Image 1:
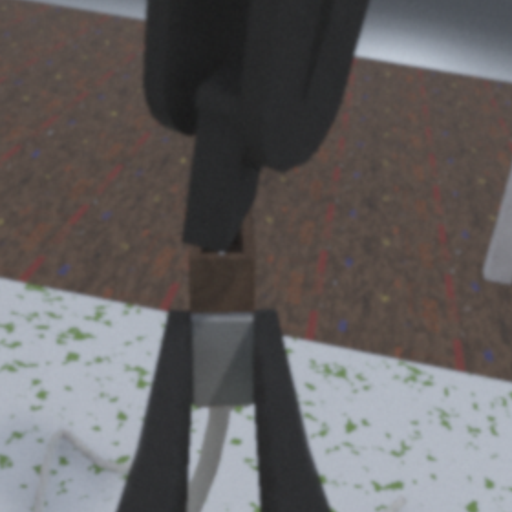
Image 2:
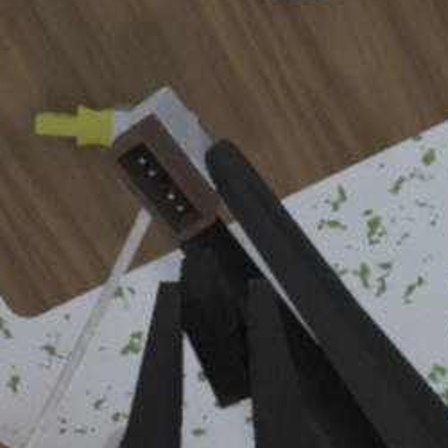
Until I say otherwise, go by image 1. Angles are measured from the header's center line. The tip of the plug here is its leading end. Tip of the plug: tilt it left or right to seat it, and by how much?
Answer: Right by 8.2°
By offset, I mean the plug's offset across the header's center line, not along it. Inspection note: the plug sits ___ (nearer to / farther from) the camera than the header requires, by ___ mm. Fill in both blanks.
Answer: Nearer to, 17 mm
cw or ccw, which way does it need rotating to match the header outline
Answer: ccw
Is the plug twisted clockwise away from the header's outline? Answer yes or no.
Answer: Yes
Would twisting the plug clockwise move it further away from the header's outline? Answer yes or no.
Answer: Yes
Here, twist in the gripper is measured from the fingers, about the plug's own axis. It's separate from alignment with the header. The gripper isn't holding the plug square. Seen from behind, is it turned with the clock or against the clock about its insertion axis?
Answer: It's turned against the clock.
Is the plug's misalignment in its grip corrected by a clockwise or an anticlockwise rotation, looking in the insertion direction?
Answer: Clockwise
